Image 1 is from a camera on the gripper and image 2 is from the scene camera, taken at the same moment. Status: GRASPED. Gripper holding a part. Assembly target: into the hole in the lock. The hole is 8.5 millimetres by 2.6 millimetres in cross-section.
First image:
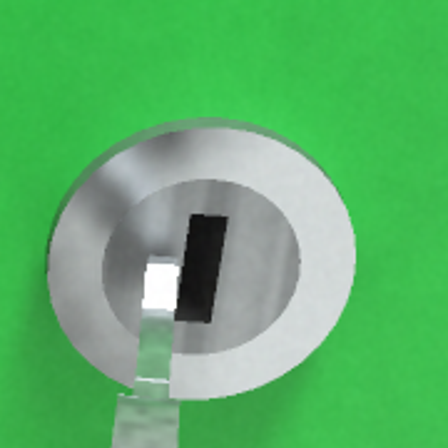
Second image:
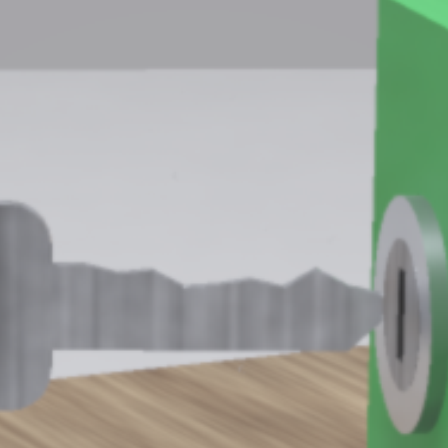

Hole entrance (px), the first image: (200, 269)
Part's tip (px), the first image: (162, 271)
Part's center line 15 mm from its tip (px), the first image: (152, 380)
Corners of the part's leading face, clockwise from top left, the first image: (149, 255), (178, 257), (175, 287), (146, 285)
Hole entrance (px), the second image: (401, 315)
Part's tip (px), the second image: (381, 306)
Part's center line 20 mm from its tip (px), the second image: (161, 306)
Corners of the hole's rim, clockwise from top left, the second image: (399, 265), (406, 272), (403, 364), (396, 357)
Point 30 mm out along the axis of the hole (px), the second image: (70, 324)
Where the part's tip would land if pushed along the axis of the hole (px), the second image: (394, 306)
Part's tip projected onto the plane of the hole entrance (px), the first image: (160, 264)
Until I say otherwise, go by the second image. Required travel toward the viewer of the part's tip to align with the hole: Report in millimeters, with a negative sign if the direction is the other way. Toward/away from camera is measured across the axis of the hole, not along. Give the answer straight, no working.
+2.7
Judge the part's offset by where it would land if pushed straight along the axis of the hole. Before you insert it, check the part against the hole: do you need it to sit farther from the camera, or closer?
Closer
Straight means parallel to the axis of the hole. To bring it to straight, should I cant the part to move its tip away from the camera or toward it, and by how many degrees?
Tip away from the camera, 8°
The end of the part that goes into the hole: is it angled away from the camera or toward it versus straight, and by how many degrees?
Toward the camera, 8°
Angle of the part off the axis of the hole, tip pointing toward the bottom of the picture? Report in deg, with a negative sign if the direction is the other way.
+2
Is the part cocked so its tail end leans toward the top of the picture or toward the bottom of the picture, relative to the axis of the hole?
Up
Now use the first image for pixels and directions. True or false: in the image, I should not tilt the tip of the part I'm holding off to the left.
False
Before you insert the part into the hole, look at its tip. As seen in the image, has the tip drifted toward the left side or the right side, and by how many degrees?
The right side, 8 degrees
